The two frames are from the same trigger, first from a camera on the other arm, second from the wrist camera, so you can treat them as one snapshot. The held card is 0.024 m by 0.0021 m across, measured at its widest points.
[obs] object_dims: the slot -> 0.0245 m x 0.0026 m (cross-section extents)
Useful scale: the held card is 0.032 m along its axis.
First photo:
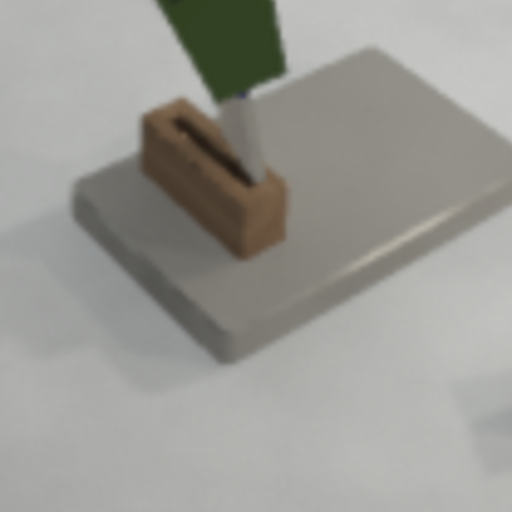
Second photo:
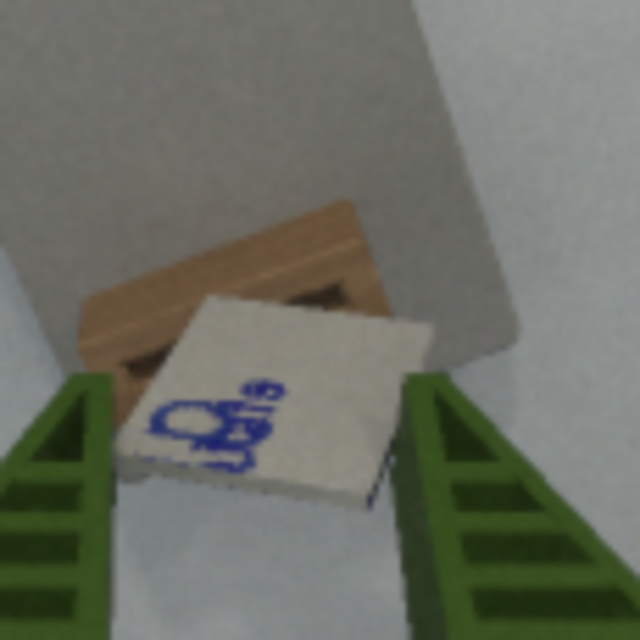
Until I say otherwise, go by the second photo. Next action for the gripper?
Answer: Tilt the held card's rear end 19° right and 3° towards the camera, pivoting on its leading end. Turn it 22° counterclockwise, as seen from its rear end. Move the held card 9 mm left and 2 mm away from the camera. Then push it straight in.
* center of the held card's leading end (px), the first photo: [244, 157]
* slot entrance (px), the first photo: [211, 148]
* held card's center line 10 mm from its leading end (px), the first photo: [234, 107]
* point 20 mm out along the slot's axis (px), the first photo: [212, 61]
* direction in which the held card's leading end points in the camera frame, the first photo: [0.15, 0.92, 0.37]
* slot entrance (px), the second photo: [234, 337]
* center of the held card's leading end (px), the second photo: [319, 317]
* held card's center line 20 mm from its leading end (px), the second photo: [270, 413]
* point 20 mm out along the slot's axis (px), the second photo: [243, 416]
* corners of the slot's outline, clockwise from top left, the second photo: [124, 366], [338, 286], [347, 307], [133, 386]
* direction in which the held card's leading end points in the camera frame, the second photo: [0.31, -0.51, 0.80]
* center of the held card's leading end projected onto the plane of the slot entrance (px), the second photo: [316, 304]
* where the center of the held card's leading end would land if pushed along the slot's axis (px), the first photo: [243, 174]
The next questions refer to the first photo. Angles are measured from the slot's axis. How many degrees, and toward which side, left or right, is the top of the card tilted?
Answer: 11 degrees, left
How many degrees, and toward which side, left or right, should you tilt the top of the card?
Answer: 11 degrees, right
